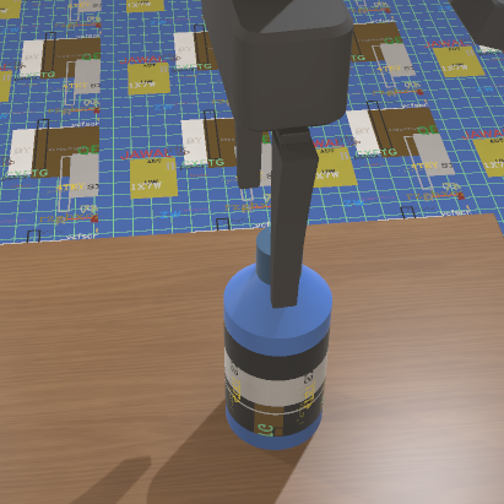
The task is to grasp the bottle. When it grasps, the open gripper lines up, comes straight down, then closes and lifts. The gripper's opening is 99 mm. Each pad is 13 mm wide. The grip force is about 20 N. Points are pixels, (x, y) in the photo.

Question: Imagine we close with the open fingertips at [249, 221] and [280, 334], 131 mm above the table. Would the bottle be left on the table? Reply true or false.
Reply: false
